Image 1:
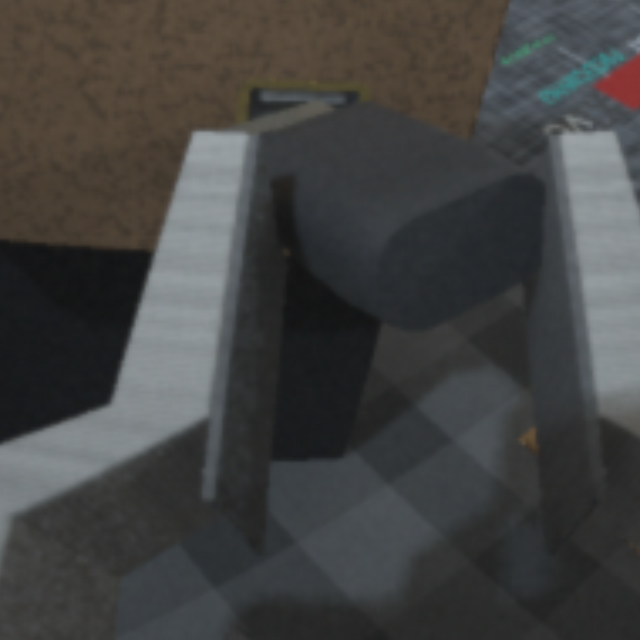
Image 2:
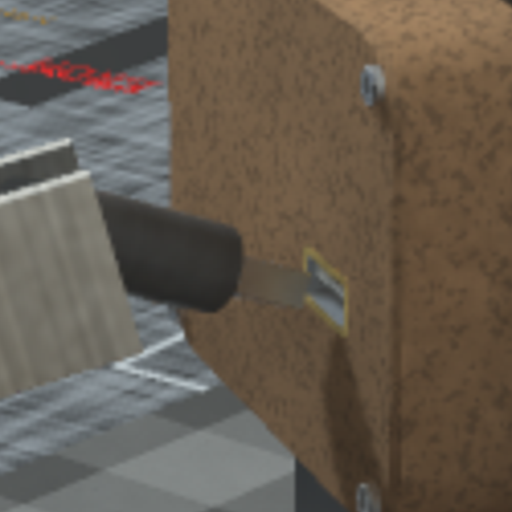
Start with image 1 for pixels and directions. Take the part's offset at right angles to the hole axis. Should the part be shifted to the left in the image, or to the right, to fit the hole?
It should be shifted to the right.

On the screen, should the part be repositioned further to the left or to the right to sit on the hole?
It should be repositioned further to the right.

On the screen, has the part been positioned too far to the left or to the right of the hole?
It has been positioned too far to the left.

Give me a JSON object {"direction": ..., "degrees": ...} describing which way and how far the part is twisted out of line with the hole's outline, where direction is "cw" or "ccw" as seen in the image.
{"direction": "ccw", "degrees": 12}

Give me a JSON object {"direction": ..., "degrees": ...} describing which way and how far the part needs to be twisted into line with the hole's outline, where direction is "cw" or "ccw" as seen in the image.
{"direction": "cw", "degrees": 12}

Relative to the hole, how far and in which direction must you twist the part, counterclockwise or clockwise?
Twist it 12° clockwise.

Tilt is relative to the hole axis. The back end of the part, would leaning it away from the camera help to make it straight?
Yes

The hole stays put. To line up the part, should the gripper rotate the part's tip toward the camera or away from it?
Rotate the tip 20° toward the camera.

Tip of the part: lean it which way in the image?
Right

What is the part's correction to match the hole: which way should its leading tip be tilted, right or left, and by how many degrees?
Right, 21 degrees

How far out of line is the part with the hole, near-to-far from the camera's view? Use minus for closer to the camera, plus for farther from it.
-0.9 mm
